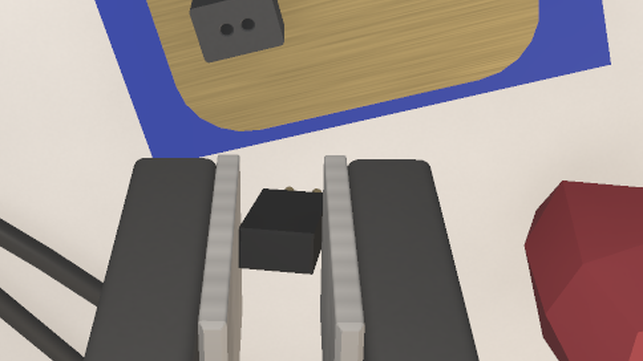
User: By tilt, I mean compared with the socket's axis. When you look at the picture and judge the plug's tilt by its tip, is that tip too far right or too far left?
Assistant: The tip is too far right.
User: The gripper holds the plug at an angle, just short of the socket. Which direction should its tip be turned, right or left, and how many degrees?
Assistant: Left, 9.3 degrees
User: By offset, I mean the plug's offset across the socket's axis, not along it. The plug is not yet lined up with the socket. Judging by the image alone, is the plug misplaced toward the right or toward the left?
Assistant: Toward the right
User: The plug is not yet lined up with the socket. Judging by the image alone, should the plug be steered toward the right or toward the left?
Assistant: Toward the left
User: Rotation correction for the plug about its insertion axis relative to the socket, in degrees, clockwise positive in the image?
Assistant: -15.0
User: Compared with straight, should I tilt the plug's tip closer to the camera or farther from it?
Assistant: Closer to the camera.
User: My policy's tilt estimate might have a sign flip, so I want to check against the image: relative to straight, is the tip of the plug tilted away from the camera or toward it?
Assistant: The tip is tilted away from the camera.
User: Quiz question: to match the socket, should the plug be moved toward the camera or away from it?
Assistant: Toward it
